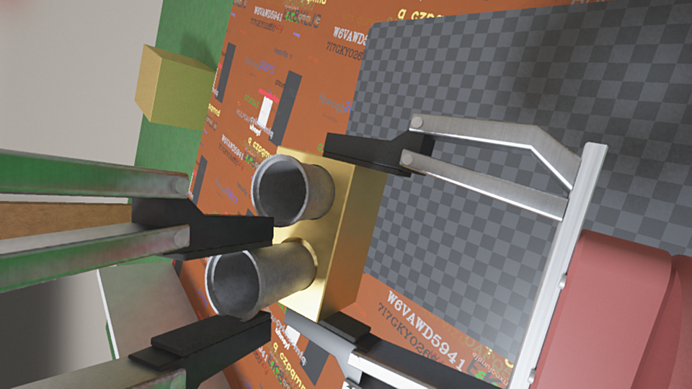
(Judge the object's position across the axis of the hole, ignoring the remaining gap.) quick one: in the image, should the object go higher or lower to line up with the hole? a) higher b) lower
a
